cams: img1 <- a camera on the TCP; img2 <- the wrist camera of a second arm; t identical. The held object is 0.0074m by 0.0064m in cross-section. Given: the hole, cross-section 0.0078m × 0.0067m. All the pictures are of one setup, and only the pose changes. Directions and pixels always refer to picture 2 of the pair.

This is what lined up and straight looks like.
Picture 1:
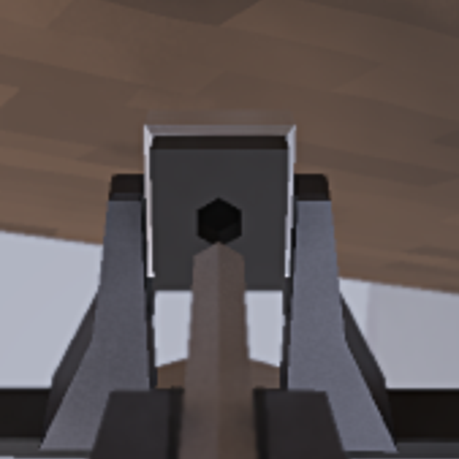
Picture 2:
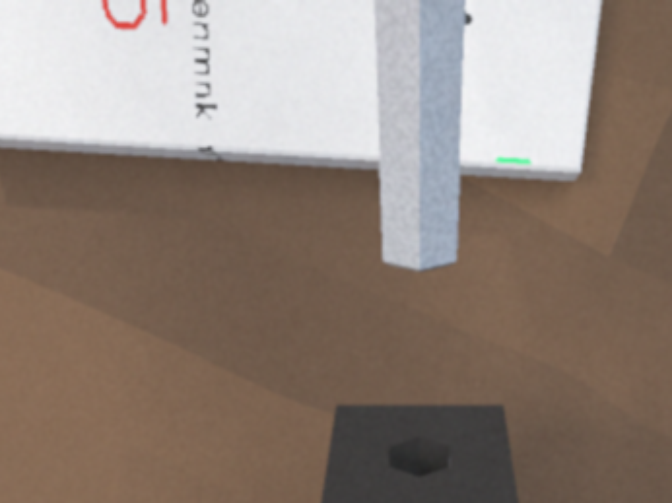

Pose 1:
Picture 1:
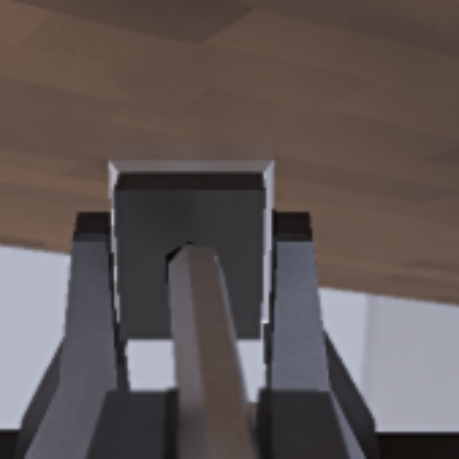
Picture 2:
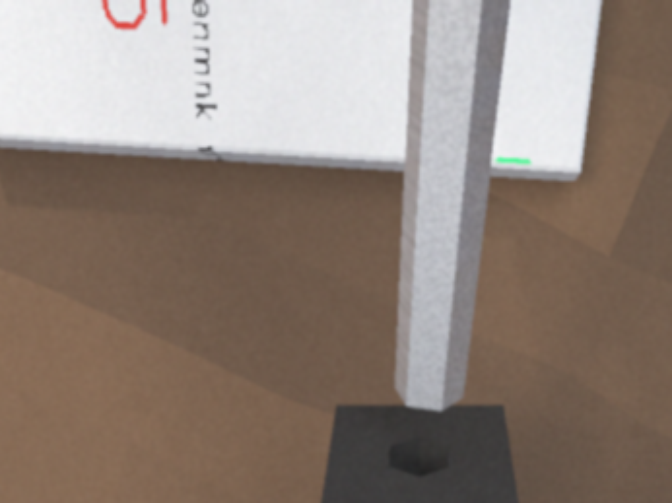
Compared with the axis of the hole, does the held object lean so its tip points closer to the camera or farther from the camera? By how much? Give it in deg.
0°

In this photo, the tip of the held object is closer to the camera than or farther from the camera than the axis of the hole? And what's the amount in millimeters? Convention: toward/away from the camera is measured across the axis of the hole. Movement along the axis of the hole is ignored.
farther, 2.1 mm

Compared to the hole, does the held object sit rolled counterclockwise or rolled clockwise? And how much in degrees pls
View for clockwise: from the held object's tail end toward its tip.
counterclockwise, 20°

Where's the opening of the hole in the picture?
(419, 456)

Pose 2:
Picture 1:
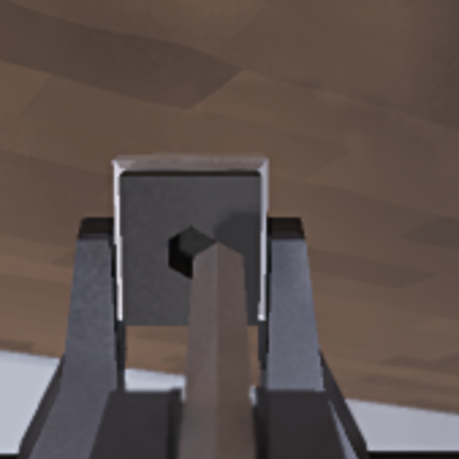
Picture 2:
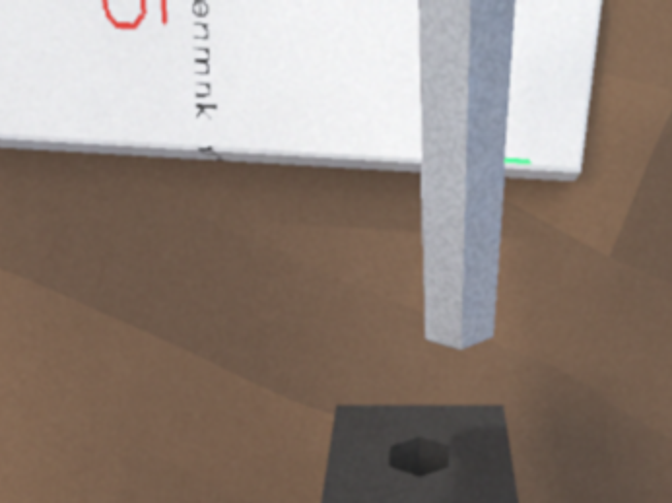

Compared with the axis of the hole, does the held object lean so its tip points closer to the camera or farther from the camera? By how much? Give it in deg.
farther, 8°

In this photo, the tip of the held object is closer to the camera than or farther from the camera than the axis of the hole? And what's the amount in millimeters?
farther, 0.4 mm

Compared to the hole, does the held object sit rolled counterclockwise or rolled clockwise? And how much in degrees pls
counterclockwise, 2°

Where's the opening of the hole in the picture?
(419, 456)

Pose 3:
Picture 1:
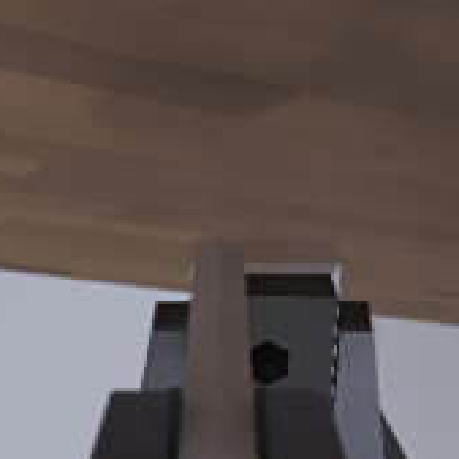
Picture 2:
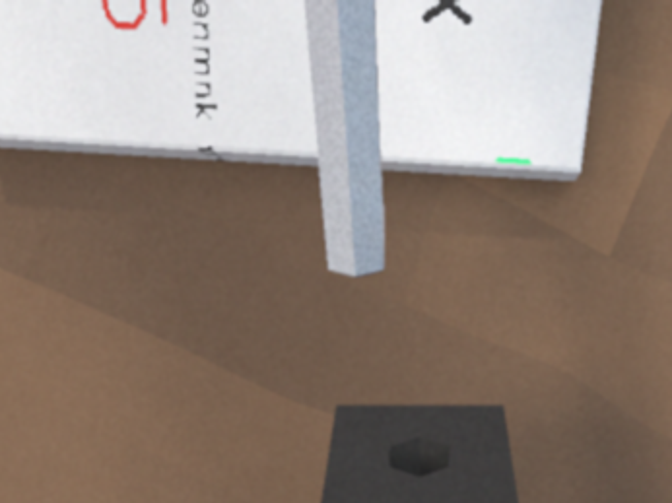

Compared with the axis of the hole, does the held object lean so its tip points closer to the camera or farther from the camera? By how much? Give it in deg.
farther, 1°

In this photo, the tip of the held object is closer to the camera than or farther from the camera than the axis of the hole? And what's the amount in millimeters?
farther, 20.4 mm

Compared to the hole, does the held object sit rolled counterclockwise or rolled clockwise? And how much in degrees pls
0°

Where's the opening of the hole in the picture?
(419, 456)

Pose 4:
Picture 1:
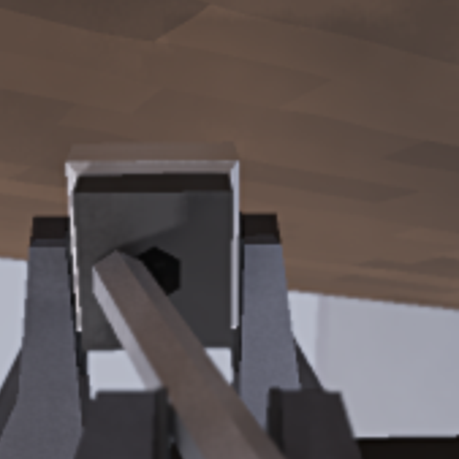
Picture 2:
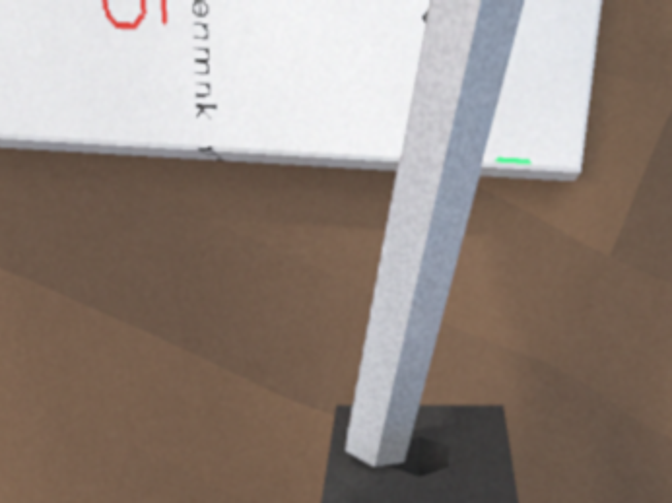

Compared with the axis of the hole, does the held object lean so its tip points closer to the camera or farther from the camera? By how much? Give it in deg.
0°

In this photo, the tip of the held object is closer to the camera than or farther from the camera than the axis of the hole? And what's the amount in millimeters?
farther, 0.3 mm

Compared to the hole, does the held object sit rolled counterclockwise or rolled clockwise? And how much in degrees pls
0°

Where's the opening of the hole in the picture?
(419, 456)

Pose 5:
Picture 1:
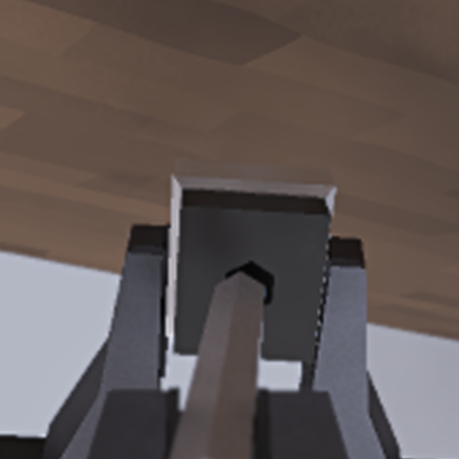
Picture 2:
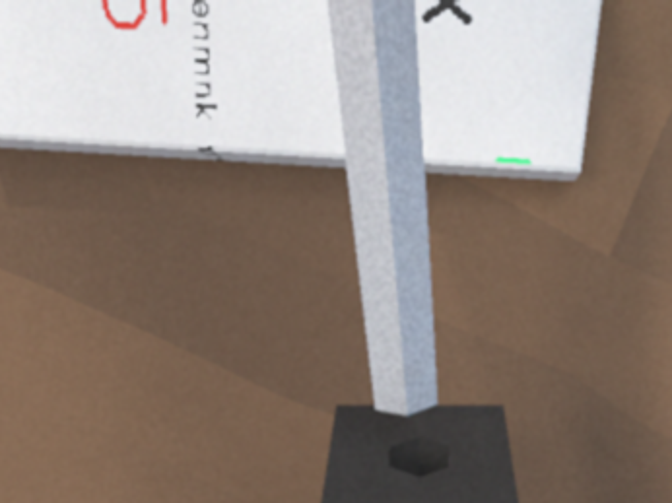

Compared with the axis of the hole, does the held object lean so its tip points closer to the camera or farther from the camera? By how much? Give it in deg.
closer, 4°

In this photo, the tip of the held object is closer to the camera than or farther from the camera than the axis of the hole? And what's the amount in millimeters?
farther, 0.6 mm

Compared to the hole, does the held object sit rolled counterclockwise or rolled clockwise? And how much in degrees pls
counterclockwise, 4°

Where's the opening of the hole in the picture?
(419, 456)
